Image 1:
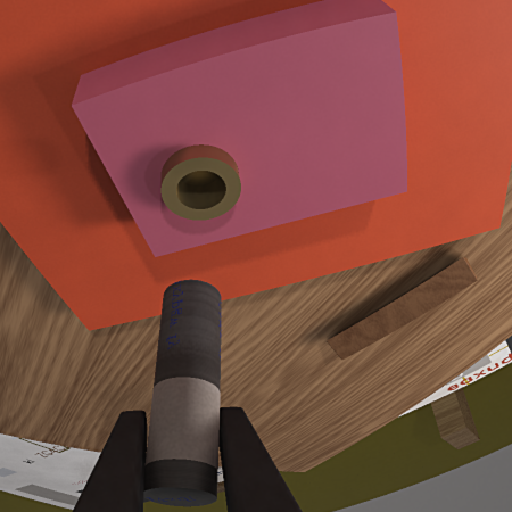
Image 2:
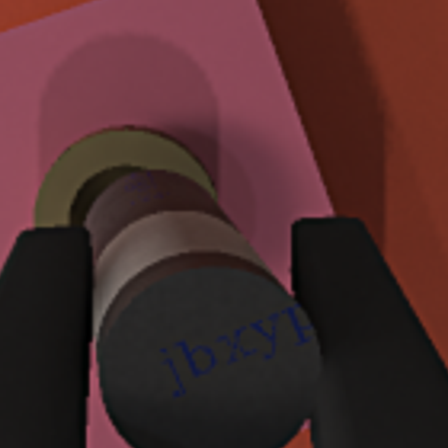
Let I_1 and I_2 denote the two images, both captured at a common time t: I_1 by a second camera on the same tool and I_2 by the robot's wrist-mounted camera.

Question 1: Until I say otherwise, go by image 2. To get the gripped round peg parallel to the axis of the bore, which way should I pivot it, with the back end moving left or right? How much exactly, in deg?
Left, 5°
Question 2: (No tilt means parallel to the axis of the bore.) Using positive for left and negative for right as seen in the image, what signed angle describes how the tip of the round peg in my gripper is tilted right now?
5°
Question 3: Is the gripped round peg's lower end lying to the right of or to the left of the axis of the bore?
Right
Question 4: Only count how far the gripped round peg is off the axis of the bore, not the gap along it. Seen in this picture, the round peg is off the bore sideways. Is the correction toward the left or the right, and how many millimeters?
Toward the left, 4.3 mm
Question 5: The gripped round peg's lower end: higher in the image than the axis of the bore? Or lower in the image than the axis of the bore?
Higher
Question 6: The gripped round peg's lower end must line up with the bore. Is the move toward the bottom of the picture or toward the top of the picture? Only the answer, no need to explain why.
Down
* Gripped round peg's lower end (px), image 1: (192, 298)
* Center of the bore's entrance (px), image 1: (201, 190)
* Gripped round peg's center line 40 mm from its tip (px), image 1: (182, 456)
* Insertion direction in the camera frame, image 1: [-0.02, -0.72, 0.69]
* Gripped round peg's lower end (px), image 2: (155, 239)
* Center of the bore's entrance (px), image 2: (126, 222)
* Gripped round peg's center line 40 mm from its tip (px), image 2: (197, 340)
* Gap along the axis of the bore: 36.2 mm
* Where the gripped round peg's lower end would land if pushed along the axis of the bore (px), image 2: (161, 188)
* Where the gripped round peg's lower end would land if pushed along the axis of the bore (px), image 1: (186, 201)
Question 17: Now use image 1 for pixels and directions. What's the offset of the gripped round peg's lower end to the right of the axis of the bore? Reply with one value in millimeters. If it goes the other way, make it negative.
-4.7
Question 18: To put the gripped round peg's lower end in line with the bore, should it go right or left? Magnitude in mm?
Right, 4.7 mm
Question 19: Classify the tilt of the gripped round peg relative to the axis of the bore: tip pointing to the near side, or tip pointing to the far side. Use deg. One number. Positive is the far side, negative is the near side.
1
